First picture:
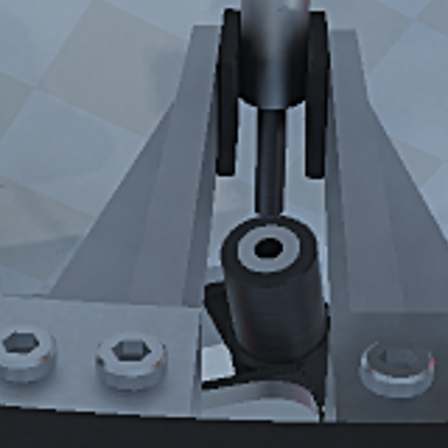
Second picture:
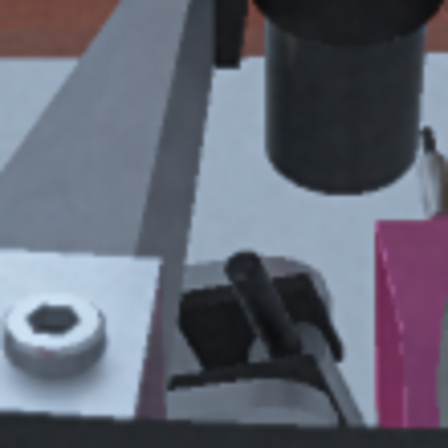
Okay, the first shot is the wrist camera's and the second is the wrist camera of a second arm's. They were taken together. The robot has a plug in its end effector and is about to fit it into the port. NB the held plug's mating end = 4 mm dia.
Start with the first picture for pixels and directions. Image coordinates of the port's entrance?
(268, 248)
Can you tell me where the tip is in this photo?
(269, 213)
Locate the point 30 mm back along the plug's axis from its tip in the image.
(275, 9)
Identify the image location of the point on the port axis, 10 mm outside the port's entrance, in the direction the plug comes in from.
(261, 204)
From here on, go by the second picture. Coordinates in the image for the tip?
(240, 262)
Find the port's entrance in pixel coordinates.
(341, 146)
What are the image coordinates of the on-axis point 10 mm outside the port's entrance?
(338, 218)
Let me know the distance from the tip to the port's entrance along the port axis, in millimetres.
18 mm
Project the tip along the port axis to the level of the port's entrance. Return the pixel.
(239, 132)
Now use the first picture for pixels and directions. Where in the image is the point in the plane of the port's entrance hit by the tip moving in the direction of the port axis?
(282, 297)
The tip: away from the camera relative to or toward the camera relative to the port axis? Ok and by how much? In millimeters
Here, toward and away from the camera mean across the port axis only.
toward, 10 mm
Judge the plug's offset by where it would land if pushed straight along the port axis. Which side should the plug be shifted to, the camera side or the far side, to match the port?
The far side, 10 mm.
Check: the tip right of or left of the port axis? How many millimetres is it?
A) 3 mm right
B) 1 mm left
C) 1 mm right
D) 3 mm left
C
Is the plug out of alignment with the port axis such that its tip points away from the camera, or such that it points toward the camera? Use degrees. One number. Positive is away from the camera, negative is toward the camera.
-15
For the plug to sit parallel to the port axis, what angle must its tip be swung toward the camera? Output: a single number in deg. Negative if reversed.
-15
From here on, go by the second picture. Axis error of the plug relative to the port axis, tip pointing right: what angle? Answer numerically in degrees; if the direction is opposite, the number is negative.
-16
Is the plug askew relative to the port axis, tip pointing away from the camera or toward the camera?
toward
